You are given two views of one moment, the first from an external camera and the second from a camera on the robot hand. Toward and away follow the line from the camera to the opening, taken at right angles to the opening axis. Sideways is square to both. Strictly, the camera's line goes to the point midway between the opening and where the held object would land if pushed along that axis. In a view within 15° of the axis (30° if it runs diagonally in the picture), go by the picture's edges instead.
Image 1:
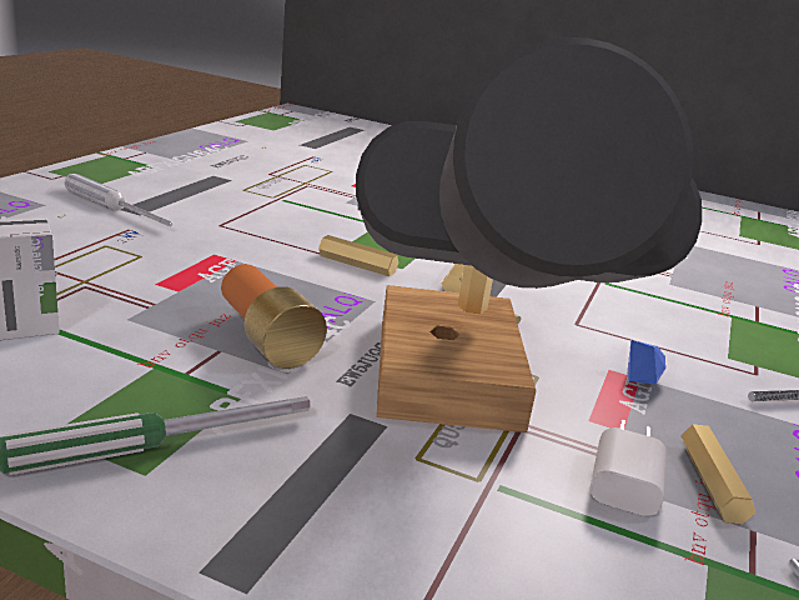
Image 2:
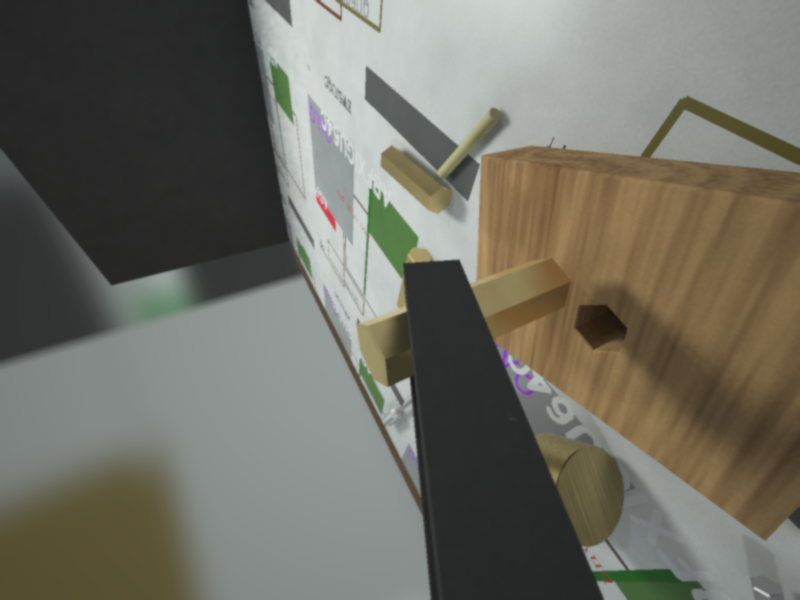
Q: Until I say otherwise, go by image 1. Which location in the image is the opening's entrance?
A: (444, 332)

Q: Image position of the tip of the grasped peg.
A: (472, 308)

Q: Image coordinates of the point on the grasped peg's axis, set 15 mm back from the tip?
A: (476, 283)

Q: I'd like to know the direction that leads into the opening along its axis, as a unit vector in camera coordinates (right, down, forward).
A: [-0.12, 0.90, 0.42]

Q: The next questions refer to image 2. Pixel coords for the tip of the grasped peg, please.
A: (548, 282)

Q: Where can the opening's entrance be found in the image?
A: (598, 328)

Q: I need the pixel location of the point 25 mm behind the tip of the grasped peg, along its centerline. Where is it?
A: (482, 309)

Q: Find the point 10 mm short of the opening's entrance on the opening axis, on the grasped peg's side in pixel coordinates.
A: (576, 340)

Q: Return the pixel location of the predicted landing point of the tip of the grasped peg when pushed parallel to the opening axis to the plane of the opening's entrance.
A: (574, 272)

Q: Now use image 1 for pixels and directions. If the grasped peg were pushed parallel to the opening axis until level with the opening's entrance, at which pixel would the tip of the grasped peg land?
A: (469, 326)

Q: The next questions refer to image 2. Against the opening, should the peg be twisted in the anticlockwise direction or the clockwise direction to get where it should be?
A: anticlockwise

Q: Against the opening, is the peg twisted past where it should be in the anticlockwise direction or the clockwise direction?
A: clockwise

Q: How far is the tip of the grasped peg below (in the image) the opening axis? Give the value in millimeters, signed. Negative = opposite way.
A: -18.4
